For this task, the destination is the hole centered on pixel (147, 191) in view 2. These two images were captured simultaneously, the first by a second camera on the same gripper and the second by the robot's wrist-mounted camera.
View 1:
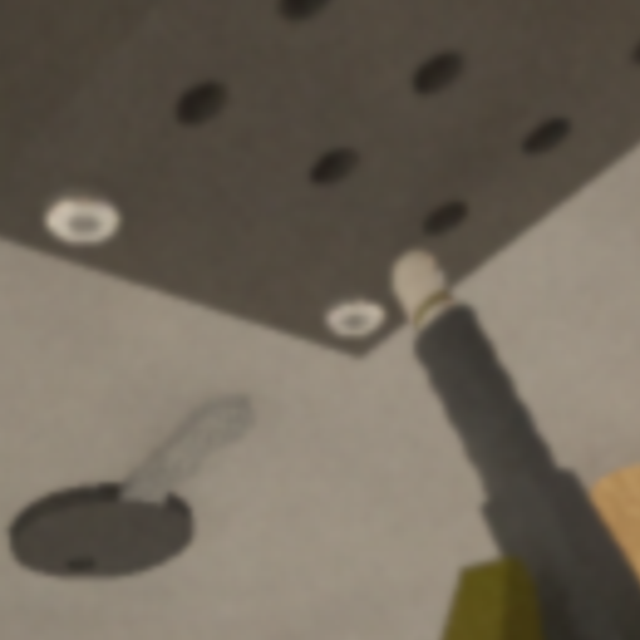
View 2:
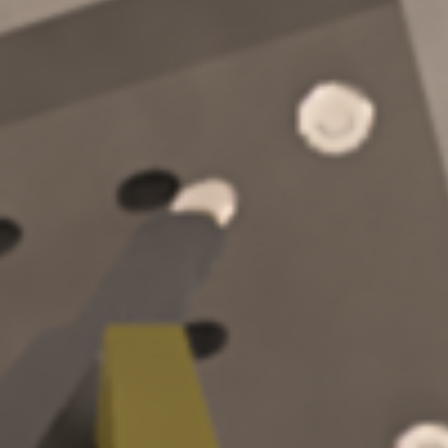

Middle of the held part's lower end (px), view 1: [408, 265]
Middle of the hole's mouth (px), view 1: [445, 218]
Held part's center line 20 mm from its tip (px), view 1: [511, 460]
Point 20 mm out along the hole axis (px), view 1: [506, 450]
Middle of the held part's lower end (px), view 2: [209, 196]
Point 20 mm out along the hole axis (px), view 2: [129, 310]
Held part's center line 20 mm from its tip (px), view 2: [116, 339]
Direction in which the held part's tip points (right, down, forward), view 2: [0.35, -0.50, 0.79]
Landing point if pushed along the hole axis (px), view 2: [210, 186]
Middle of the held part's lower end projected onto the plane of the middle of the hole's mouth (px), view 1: [403, 242]
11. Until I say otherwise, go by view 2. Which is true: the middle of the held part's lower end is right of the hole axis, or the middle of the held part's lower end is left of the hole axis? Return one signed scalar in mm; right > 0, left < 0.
3.9
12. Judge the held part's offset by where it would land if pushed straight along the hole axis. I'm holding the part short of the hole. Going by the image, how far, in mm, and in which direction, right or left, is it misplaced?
3.9 mm, right
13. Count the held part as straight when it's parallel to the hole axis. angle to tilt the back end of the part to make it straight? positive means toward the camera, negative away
+5°
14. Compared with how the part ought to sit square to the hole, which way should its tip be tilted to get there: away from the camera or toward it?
Away from the camera
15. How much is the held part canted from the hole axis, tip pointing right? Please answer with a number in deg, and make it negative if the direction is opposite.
13
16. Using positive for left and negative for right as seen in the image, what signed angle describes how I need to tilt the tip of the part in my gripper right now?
13°
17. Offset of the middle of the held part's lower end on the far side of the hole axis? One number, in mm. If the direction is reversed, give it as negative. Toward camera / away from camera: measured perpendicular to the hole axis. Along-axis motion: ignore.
-0.7
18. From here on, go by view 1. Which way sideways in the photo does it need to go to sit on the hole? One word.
right
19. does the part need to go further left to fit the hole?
no
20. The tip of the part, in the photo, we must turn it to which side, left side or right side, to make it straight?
right
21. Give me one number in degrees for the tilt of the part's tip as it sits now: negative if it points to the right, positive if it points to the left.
+11°
